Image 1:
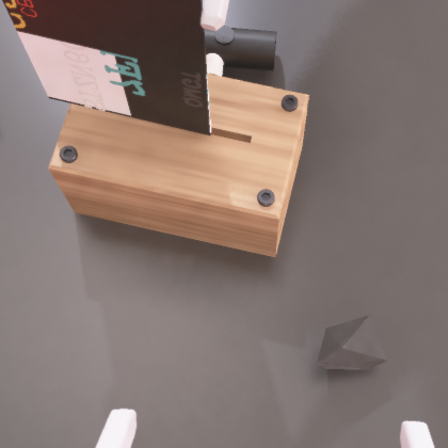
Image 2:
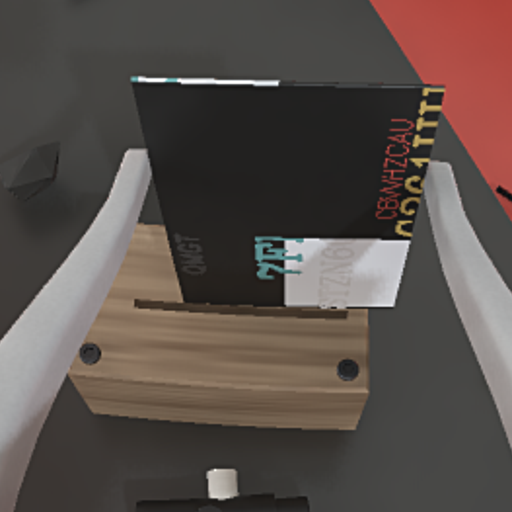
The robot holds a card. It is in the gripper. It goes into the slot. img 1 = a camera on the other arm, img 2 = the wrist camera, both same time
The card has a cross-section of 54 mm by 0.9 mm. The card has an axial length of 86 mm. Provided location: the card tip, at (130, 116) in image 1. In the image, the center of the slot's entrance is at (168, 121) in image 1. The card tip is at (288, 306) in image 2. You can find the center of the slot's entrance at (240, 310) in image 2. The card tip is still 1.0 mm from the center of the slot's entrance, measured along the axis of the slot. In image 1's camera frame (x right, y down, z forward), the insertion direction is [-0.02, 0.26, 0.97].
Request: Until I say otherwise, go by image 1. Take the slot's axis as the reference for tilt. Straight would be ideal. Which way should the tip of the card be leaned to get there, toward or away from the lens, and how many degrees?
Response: Toward the lens, 2°
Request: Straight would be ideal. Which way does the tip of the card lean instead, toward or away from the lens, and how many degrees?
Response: Away from the lens, 2°
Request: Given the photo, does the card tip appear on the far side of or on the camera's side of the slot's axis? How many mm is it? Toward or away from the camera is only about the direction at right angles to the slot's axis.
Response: Far side, 4.4 mm
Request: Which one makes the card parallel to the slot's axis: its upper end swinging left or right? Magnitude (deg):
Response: Left, 1°
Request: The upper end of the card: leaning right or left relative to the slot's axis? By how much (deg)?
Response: Right, 1°
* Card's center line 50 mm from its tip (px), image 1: (102, 18)
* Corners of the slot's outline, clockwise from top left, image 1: (86, 100), (252, 136), (250, 143), (84, 107)
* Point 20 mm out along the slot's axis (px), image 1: (160, 86)
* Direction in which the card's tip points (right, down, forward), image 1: [-0.04, 0.23, 0.97]
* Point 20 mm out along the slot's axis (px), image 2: (238, 276)
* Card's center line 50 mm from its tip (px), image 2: (287, 200)
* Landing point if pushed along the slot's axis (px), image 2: (288, 307)
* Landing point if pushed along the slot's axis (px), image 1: (130, 117)
